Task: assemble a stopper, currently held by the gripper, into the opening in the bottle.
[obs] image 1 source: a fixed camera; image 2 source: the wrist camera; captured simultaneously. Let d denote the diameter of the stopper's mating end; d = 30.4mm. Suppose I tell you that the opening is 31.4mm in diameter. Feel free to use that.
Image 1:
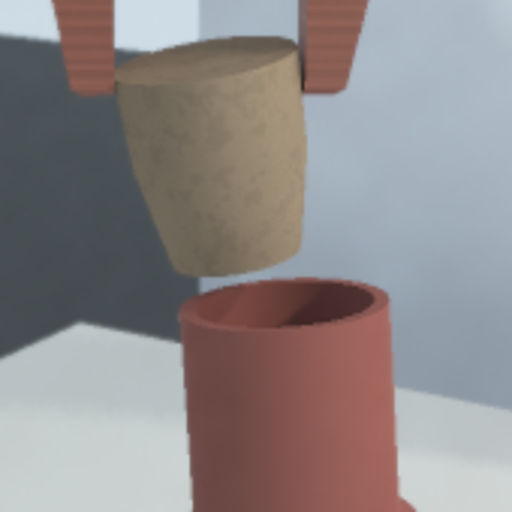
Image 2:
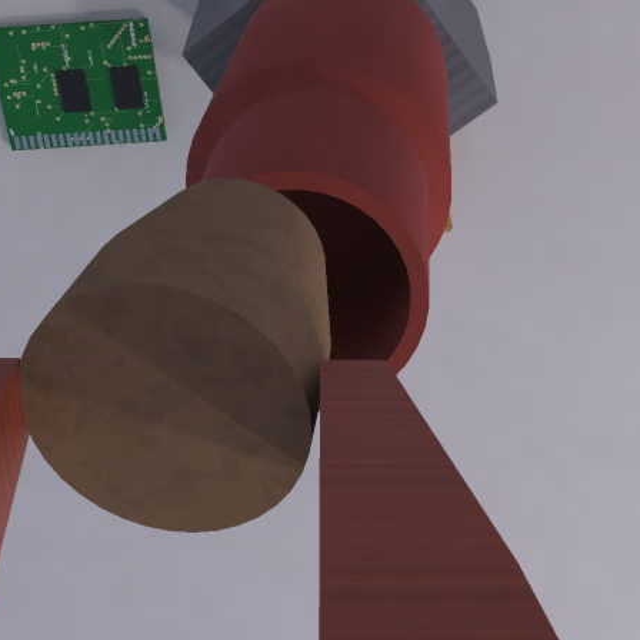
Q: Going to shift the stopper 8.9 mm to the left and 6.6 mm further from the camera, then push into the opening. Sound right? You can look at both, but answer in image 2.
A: No. That move goes the wrong way. Tilt the stopper's rear end 5° to the right and 6° nearer to the camera, pivoting on its leading end. Shift the stopper 8.9 mm to the right and 6.6 mm further from the camera. Then slide it straight in.
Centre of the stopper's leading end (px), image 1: (237,254)
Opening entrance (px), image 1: (284,303)
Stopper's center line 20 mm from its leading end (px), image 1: (219,145)
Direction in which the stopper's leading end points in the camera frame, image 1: [0.14, 0.95, 0.27]
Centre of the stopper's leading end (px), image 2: (237,260)
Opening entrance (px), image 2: (297,297)
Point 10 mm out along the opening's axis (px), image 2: (290,330)
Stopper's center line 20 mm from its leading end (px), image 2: (199,340)
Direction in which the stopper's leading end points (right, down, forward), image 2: [0.14, -0.56, 0.81]
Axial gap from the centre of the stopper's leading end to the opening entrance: 7.4 mm
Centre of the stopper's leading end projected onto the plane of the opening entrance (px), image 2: (244,238)
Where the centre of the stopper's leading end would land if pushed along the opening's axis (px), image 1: (239,295)

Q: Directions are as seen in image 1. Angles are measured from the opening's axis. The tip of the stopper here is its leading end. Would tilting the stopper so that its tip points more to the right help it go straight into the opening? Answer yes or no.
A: no

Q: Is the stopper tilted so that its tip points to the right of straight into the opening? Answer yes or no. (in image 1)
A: yes
